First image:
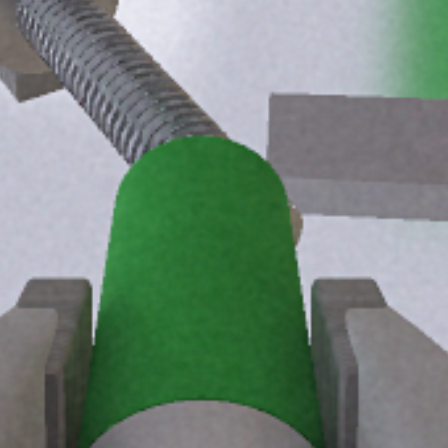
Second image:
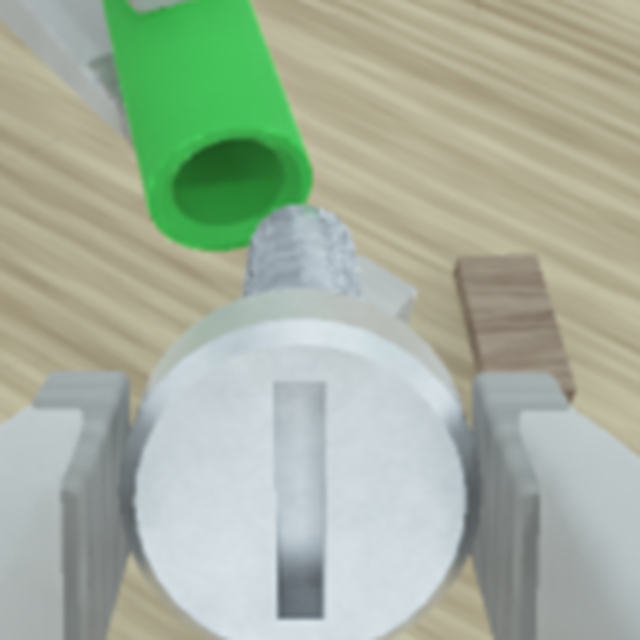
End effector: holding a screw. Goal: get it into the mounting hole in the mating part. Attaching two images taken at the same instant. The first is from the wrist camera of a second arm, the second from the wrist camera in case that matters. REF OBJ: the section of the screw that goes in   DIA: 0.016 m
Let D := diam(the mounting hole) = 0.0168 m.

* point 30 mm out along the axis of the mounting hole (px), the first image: (201, 120)
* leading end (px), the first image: (262, 247)
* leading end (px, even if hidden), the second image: (301, 255)
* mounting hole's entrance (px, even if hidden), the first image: (201, 212)
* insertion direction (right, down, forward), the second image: [-0.23, -0.63, 0.74]
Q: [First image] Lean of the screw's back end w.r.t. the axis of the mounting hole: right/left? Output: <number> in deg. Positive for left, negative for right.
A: 30
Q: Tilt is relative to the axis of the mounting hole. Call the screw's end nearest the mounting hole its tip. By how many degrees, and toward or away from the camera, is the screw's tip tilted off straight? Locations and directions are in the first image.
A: 17 degrees, away from the camera.
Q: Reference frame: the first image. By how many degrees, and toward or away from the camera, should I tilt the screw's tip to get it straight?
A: 17 degrees, toward the camera.
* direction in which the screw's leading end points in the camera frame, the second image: [0.01, -0.14, 0.99]
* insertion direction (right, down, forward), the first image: [0.00, 0.39, -0.92]
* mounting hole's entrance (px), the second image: (231, 192)
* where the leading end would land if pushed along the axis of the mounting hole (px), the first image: (264, 268)
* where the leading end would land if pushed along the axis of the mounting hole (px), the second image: (292, 229)
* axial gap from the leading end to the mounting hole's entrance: 5.6 mm
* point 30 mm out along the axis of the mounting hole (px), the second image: (277, 348)
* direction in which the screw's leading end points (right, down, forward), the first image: [0.52, 0.53, -0.67]
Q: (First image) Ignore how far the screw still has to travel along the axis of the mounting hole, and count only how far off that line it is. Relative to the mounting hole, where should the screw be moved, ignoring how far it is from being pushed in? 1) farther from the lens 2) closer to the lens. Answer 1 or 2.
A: 2
